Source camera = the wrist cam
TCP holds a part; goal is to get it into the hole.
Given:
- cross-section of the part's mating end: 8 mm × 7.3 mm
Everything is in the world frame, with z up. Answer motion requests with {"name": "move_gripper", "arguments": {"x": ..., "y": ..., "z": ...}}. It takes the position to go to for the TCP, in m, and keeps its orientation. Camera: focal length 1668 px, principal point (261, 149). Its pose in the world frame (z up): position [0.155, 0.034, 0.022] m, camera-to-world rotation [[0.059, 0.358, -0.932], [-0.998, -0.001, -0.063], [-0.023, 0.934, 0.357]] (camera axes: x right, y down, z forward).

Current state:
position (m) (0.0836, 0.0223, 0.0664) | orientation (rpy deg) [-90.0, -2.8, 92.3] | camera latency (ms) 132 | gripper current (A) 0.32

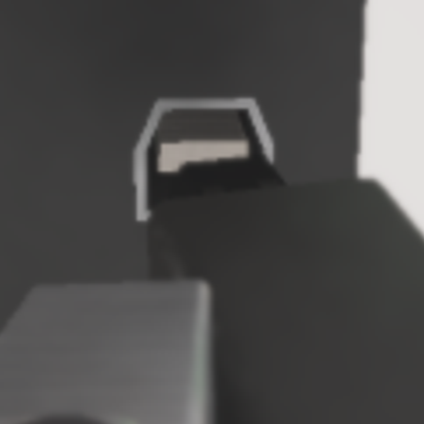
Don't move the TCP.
{"name": "move_gripper", "arguments": {"x": 0.0836, "y": 0.0223, "z": 0.0664}}
